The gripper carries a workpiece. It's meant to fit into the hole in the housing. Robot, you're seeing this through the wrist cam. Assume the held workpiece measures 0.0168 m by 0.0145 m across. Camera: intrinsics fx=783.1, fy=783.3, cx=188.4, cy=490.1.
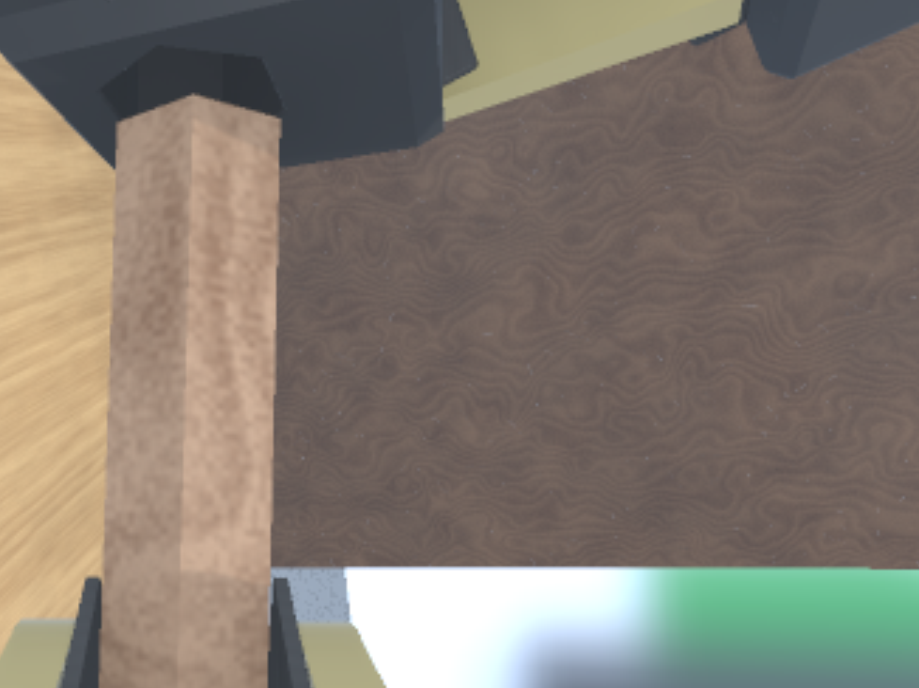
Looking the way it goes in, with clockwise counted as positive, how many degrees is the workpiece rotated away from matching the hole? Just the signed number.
+14.1

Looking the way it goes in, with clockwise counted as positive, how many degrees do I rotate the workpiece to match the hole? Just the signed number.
-14.1

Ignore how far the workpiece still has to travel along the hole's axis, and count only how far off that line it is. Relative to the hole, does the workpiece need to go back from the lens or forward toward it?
Forward toward the lens, 2 mm.

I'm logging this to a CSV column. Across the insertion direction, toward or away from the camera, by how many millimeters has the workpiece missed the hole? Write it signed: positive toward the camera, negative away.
-2

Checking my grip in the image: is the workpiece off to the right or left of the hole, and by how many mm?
Right, 1 mm

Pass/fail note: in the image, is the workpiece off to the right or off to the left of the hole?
Off to the right

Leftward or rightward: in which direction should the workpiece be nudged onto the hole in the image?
Leftward
